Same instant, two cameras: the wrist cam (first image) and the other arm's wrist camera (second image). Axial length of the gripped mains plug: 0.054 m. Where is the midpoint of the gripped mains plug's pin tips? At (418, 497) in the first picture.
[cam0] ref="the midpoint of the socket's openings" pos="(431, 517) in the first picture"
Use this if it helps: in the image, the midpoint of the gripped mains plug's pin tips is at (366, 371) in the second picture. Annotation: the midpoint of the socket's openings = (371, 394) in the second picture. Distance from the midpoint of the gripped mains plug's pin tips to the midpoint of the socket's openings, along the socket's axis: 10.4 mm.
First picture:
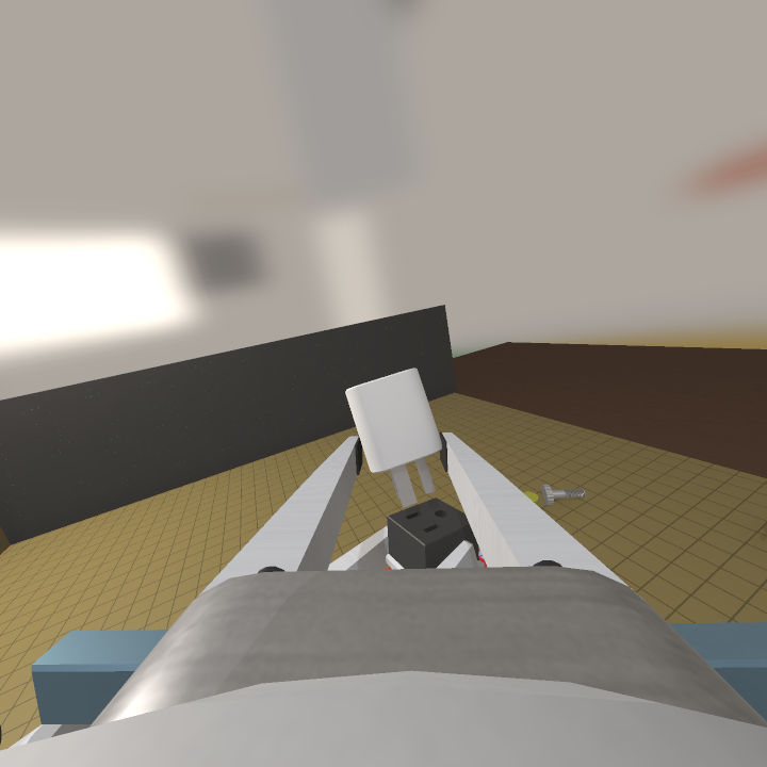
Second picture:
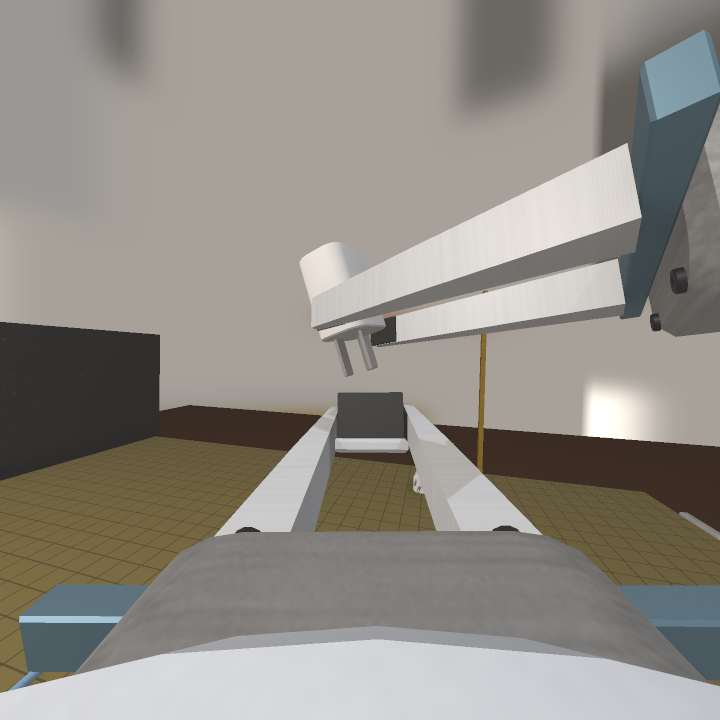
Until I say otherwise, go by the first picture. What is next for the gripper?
Tilt the gripped mains plug's tail end 16 deg right and 7 deg to the near side, pivoting on its tip. Twist it 23 deg counterclockwise, as seen from its tail end. Shift the gripped mains plug 5.2 mm right and 1.4 mm to the far side. Then slide it straight in.
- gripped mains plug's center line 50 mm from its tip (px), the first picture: (383, 388)
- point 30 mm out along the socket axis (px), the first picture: (428, 452)
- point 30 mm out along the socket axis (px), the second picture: (371, 332)
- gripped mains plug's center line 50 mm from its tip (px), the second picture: (336, 267)
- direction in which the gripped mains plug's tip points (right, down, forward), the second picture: [0.28, 0.96, -0.06]
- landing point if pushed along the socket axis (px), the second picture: (366, 393)
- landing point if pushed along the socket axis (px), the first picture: (419, 519)
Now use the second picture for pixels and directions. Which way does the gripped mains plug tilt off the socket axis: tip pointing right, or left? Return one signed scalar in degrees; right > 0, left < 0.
16
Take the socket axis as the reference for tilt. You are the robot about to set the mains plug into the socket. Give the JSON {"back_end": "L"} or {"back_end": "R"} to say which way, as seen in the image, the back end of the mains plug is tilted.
{"back_end": "L"}
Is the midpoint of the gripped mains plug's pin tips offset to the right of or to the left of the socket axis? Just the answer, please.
left
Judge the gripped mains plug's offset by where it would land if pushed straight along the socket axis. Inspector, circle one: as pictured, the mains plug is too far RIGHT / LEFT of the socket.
Left
